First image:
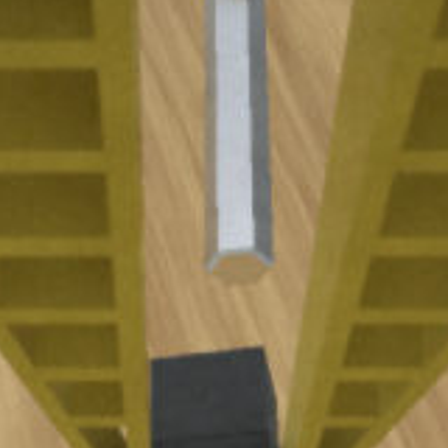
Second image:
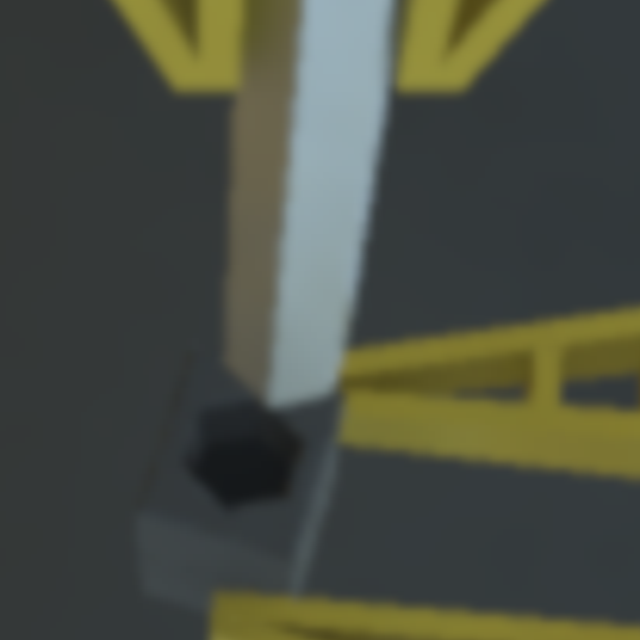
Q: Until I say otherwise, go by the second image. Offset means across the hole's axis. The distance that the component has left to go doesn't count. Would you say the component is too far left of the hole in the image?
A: No

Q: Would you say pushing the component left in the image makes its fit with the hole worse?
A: No

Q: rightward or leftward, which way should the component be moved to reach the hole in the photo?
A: leftward

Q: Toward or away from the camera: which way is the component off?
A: Away from the camera
